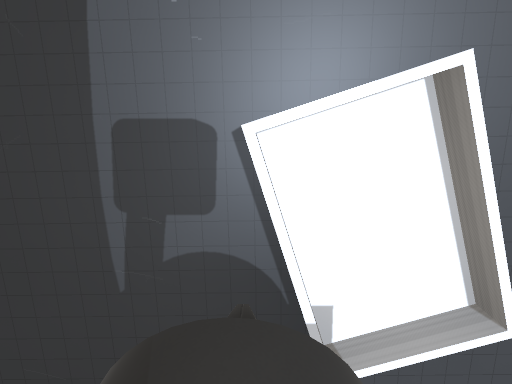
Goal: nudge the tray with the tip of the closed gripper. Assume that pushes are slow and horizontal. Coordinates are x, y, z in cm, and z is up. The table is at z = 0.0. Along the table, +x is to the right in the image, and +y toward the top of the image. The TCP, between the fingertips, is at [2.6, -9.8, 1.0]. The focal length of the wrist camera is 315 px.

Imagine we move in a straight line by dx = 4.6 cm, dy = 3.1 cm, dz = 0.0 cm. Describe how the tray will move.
It slides along with almost no turn.

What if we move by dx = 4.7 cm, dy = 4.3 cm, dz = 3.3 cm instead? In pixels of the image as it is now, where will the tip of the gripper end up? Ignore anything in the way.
[385, 248]

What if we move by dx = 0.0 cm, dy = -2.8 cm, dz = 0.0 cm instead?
[243, 362]

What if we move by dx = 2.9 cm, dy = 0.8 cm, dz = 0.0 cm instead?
[307, 293]
